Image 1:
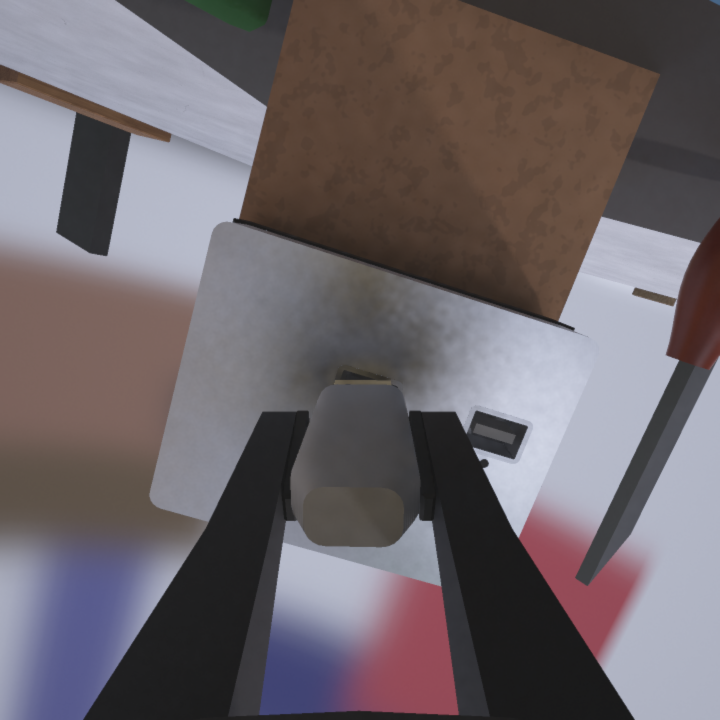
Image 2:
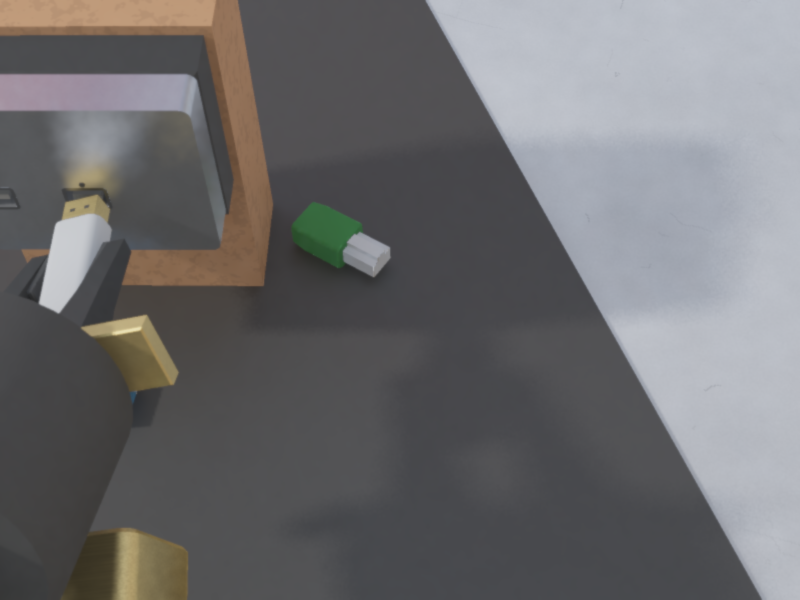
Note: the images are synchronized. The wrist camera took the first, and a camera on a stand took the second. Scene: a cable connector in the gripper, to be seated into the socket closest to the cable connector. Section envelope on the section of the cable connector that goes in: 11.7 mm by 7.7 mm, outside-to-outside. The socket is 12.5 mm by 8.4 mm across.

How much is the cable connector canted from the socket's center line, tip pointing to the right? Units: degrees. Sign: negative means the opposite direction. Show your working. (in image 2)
Tip at (87, 205)
30 mm back along its center line: (73, 279)
If it were straight, that would be at (70, 279)
The difference has a component of 2.8 px to the right
At about 3.35 px/mm, that's 2.8 / 3.35 = 0.8 mm
Its rear end leans asin(0.8 / 30) = 2° that way, so its tip points to the left
So: -2
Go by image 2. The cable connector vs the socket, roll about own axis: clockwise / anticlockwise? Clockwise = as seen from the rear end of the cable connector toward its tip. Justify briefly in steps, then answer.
Across its tip, its midline runs from (72, 209) to (103, 201)
Matched to the socket, that would run from (69, 205) to (106, 205)
So it's rolled about 18° anticlockwise
So: anticlockwise
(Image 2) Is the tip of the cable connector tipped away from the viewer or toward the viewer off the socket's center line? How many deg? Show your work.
If it were straight, the cable connector would be seen about 52° from end-on
It's seen about 51° from end-on
Its rear end leans 52 - 51 = 1° toward the viewer, so its tip points away from the viewer
So: away, 1°
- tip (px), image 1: (362, 397)
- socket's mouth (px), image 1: (365, 395)
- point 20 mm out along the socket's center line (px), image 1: (366, 429)
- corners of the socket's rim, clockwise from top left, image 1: (343, 369), (398, 386), (386, 421), (332, 405)
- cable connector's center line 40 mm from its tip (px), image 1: (355, 484)
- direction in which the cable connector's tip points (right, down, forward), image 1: [0.03, -0.23, 0.97]
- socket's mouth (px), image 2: (87, 198)
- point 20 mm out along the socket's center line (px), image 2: (75, 247)
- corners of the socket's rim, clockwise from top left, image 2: (64, 190), (103, 190), (109, 207), (71, 207)
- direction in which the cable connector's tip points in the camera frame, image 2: [0.00, -0.81, 0.59]
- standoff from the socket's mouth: 2.6 mm
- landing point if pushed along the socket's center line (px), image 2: (89, 199)
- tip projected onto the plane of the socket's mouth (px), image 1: (362, 393)
